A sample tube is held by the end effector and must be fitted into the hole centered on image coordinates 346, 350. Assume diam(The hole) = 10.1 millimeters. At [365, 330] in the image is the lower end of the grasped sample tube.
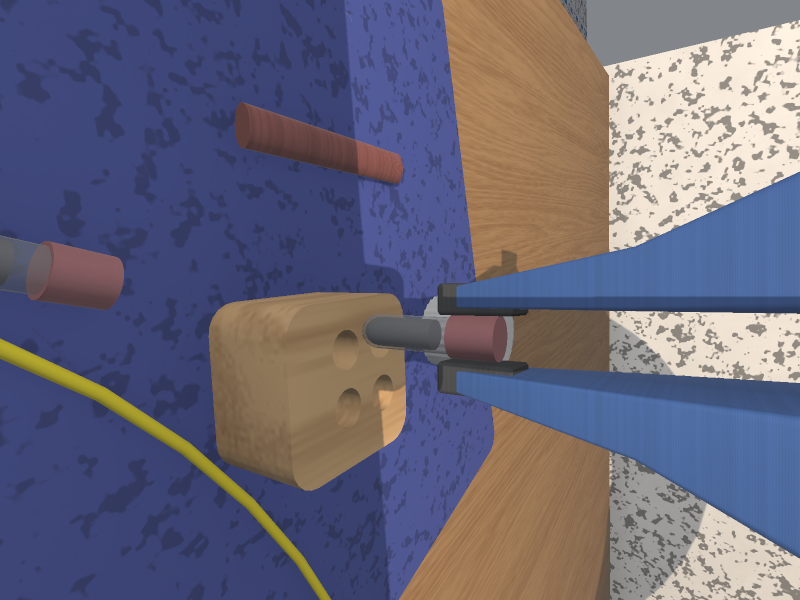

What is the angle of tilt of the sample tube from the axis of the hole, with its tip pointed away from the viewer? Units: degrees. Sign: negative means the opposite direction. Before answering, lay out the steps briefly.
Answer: If it were straight, the sample tube would be seen about 53° from end-on
It's seen about 56° from end-on
Its back end leans 56 - 53 = 3° away from the viewer, so its tip points toward the viewer
Answer: -3
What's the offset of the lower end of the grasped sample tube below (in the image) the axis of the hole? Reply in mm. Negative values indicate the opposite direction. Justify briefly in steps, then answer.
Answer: Tip at [365, 330], hole at [346, 350]
Gap along the axis ≈ 0.2 mm
Pushed straight in, it lands at [364, 330]
Its miss has a component of 21.5 px toward the top of the picture
Scale that way ≈ 3.94 px/mm
Offset = 21.5 / 3.94 = 5.5 mm
Answer: -5.5
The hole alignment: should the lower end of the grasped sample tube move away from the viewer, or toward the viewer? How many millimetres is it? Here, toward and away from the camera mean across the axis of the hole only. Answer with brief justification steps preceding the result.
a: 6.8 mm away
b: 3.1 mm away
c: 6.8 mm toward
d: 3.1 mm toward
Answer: Tip at [365, 330], hole at [346, 350]
Gap along the axis ≈ 0.2 mm
Pushed straight in, it lands at [364, 330]
Its miss has a component of 16.5 px away from the viewer
Scale that way ≈ 2.44 px/mm
Offset = 16.5 / 2.44 = 6.8 mm
Answer: c
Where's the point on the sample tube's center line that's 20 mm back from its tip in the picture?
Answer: [434, 334]
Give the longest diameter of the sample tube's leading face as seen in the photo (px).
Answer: 15
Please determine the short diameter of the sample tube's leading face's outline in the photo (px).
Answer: 9
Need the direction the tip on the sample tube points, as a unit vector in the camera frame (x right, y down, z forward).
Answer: [-0.86, -0.02, 0.51]
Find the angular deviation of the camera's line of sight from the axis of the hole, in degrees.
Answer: 51
